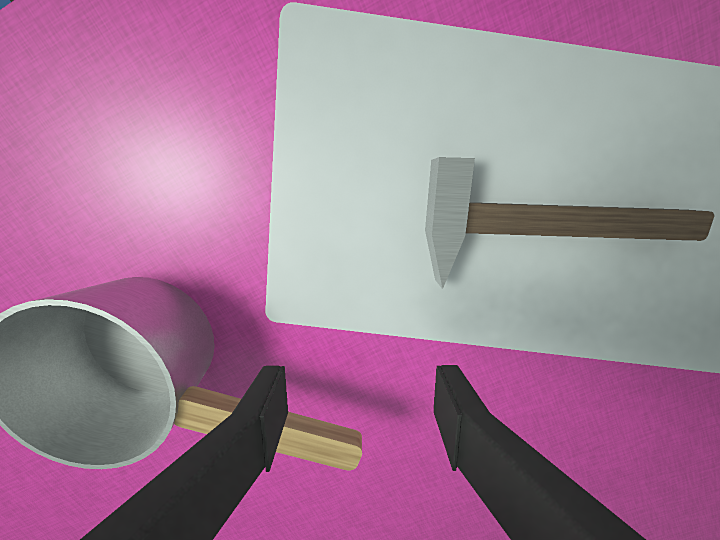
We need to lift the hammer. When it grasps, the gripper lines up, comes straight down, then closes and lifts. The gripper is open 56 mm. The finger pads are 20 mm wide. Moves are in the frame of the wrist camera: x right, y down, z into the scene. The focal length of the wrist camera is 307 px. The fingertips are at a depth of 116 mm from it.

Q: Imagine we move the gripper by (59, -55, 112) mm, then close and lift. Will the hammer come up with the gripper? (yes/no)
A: yes

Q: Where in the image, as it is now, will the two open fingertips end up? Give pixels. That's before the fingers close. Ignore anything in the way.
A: (402, 257) and (478, 256)

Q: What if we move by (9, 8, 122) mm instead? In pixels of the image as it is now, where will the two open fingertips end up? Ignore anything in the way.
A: (335, 338) and (408, 337)

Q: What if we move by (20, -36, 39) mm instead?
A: (344, 287) and (455, 287)

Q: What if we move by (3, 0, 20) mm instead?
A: (303, 371) and (429, 371)

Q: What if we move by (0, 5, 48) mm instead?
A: (308, 363) and (412, 363)
